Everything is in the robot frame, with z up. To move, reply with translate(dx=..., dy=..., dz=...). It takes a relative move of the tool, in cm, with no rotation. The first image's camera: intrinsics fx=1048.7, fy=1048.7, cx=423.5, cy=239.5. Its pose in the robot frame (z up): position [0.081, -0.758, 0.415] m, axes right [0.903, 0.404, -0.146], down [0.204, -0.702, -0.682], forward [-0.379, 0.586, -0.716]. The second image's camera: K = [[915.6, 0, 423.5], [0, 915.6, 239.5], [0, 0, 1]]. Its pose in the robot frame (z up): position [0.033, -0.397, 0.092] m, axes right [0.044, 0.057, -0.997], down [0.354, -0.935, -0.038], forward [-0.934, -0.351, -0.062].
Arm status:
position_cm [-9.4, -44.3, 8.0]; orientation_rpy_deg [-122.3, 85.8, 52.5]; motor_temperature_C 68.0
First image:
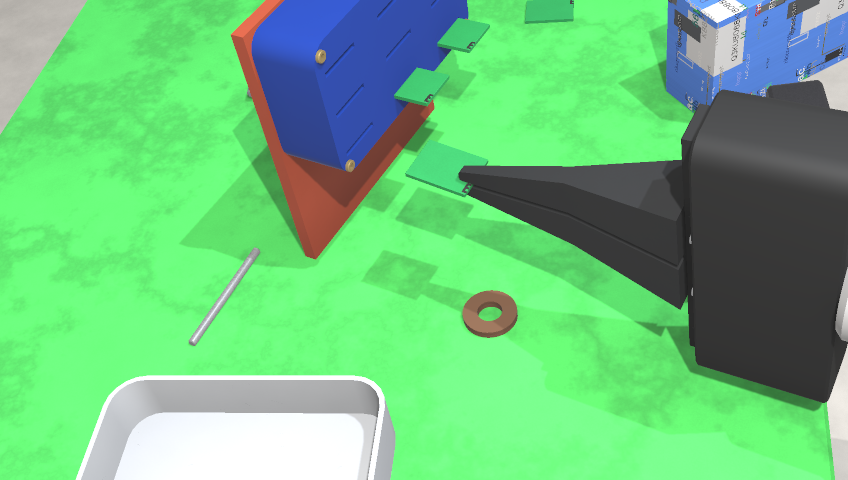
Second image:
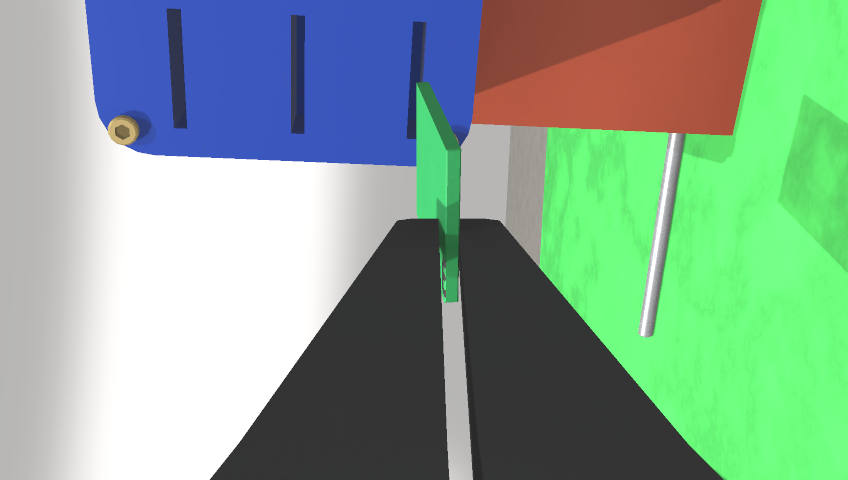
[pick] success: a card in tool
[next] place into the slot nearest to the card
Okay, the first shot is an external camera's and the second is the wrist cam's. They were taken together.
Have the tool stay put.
translate(dx=0.0, dy=0.0, dz=0.0)
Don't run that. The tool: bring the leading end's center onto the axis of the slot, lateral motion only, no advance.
translate(dx=0.0, dy=0.2, dz=0.0)
